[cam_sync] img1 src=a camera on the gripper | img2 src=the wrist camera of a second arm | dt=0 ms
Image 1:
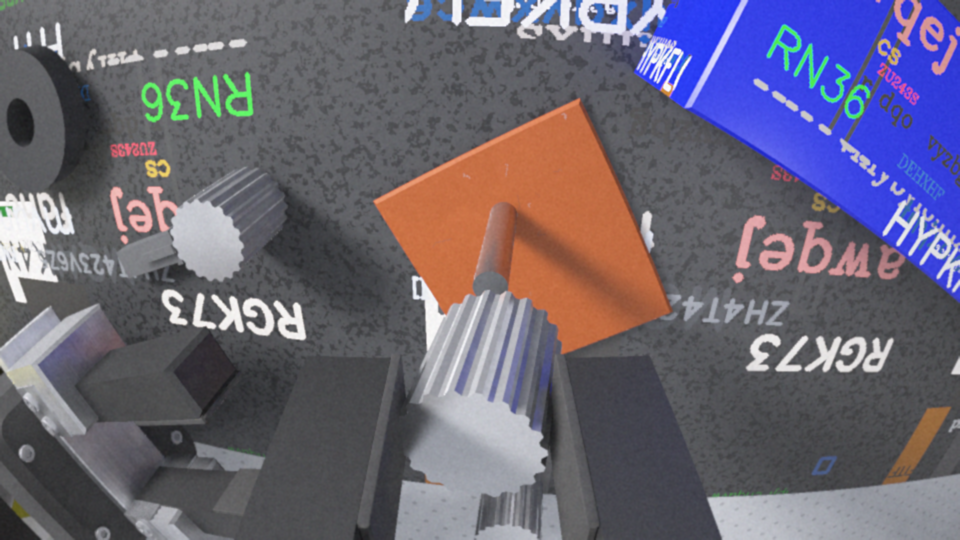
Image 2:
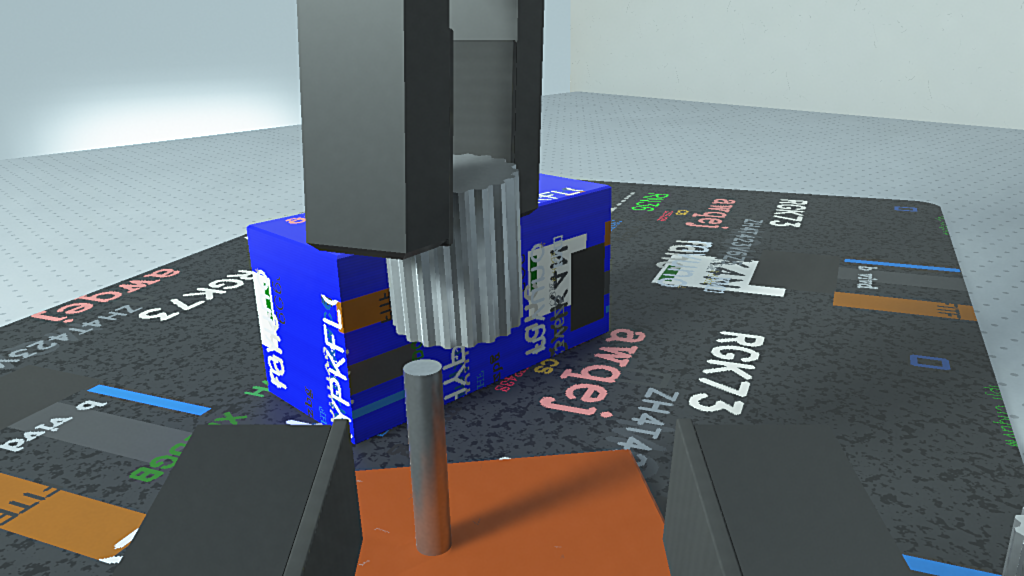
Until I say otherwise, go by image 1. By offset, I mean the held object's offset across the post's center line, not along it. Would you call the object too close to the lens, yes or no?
No

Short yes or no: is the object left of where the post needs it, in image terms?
No

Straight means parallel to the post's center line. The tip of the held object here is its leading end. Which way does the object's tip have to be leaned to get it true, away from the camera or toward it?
Away

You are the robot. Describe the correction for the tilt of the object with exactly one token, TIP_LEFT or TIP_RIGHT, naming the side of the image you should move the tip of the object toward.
TIP_LEFT
